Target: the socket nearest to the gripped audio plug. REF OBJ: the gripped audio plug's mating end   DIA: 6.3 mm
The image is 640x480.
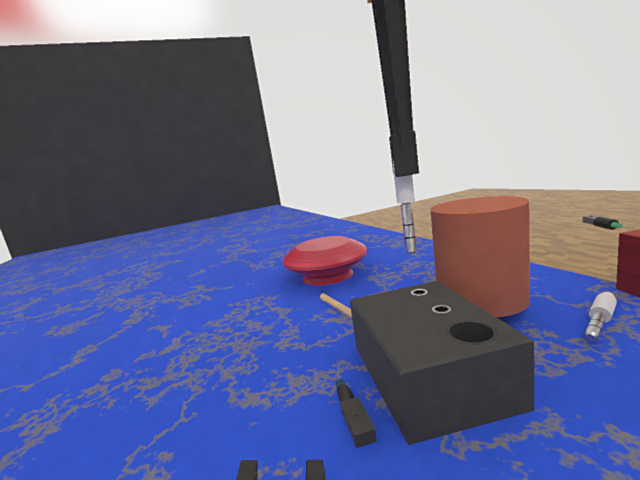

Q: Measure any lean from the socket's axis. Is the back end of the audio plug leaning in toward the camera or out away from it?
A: away
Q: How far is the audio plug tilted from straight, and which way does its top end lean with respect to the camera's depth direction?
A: 6 degrees, top end away from the camera
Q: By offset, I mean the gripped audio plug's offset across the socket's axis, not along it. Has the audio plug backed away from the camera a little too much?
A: Yes
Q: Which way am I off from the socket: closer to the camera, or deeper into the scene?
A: Deeper into the scene.
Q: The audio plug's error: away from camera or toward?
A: Away from the camera.
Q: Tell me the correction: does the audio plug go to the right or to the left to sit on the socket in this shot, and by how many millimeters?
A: To the right, 2.3 millimeters
